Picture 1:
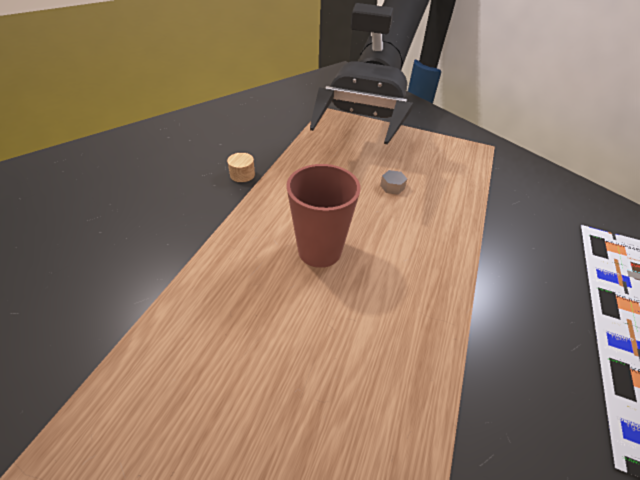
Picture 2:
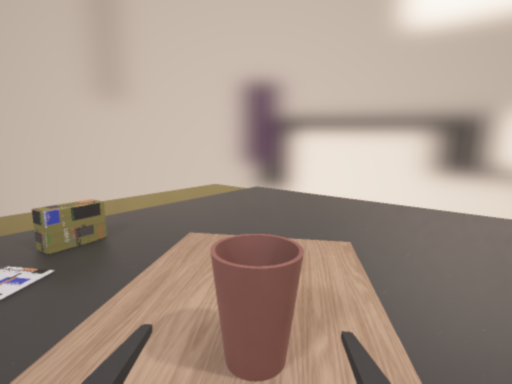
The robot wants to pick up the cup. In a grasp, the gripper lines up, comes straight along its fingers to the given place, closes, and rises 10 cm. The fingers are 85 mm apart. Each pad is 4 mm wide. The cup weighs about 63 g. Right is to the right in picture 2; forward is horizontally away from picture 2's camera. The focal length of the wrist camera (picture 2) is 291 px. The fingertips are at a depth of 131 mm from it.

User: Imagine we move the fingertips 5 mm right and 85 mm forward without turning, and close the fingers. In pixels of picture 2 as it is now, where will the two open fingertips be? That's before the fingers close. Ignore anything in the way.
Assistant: (199, 254) and (314, 257)

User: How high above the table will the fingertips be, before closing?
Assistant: 96 mm

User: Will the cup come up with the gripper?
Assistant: Yes
